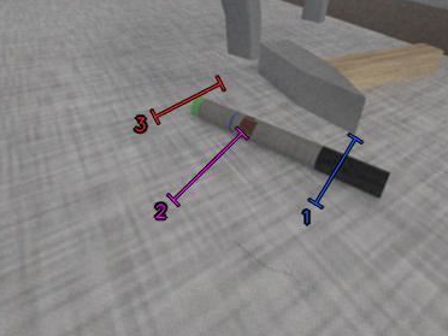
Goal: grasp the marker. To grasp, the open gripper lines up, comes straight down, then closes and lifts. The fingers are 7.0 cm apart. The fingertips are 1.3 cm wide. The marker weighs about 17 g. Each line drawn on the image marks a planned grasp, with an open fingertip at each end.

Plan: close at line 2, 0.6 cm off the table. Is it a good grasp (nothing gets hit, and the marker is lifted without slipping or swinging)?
No.
